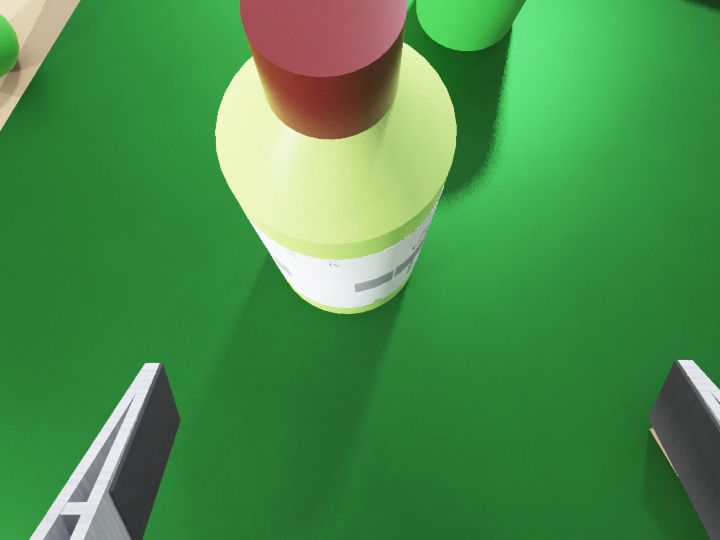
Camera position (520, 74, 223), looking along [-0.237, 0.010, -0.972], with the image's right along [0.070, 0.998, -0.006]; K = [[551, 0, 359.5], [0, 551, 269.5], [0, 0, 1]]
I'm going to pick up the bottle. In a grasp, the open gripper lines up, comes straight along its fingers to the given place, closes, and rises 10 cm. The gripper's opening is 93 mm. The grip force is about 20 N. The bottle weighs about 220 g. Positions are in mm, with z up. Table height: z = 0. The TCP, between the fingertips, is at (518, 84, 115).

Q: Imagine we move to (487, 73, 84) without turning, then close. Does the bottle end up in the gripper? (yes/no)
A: no

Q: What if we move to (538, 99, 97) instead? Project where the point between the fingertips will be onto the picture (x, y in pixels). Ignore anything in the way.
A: (485, 484)

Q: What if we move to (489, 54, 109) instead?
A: (259, 263)

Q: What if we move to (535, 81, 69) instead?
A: (393, 462)

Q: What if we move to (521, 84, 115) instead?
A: (417, 409)

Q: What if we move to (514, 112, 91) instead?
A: (523, 368)
